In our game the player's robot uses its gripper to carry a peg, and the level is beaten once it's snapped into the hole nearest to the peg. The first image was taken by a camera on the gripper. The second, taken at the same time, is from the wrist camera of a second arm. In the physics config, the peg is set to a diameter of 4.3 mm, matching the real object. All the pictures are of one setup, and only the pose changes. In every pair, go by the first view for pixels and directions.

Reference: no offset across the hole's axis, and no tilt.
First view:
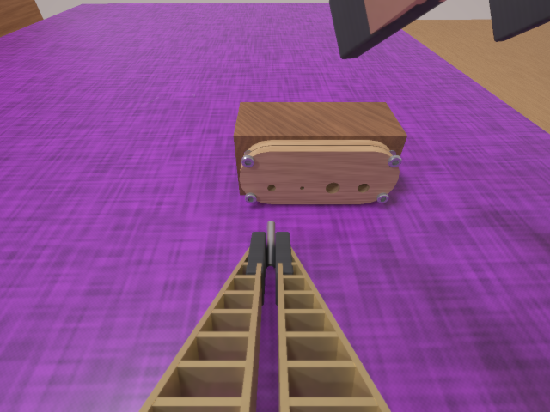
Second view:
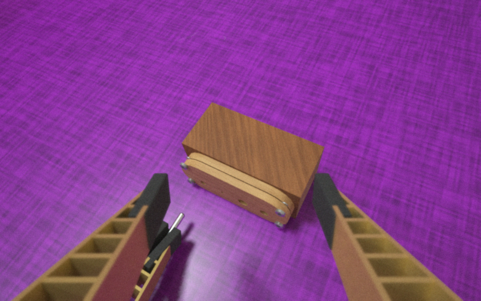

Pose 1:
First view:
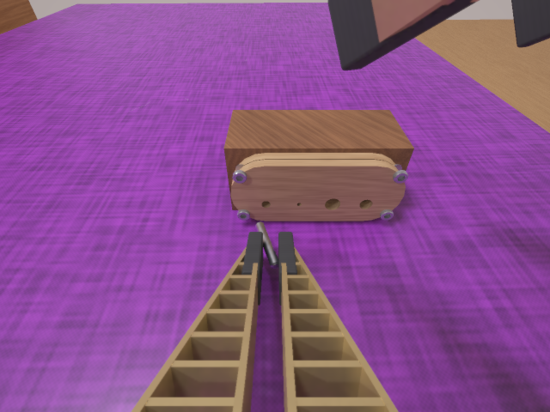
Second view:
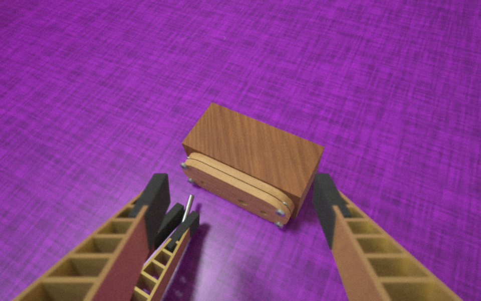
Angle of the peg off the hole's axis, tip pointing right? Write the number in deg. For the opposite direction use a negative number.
-18

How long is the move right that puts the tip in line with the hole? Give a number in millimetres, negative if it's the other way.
+3

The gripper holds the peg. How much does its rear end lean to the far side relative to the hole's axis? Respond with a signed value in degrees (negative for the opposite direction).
-2
